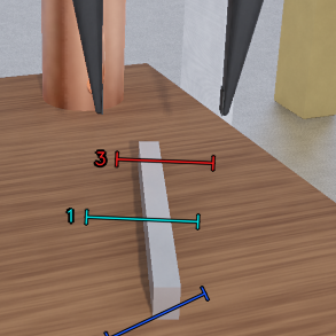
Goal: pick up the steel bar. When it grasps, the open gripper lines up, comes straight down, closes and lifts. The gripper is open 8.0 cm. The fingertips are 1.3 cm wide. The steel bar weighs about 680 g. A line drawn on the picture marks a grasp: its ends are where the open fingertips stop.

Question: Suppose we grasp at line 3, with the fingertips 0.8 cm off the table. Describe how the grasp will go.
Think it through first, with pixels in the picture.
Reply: Open fingertips: [116, 159] and [213, 163]
Way in: clear.
The fingers overlap it by 1.5 cm from their tips.
Width at the pads: 1.5 cm
Once gripped, the pads press on it head-on.
Weight: about 680 g
Center of mass: [156, 217], 11.2 cm horizontally from the middle of where it's gripped
That's more twist than the pads can resist.
Answer: It swings in the fingers, since they grip too far from its center of mass.
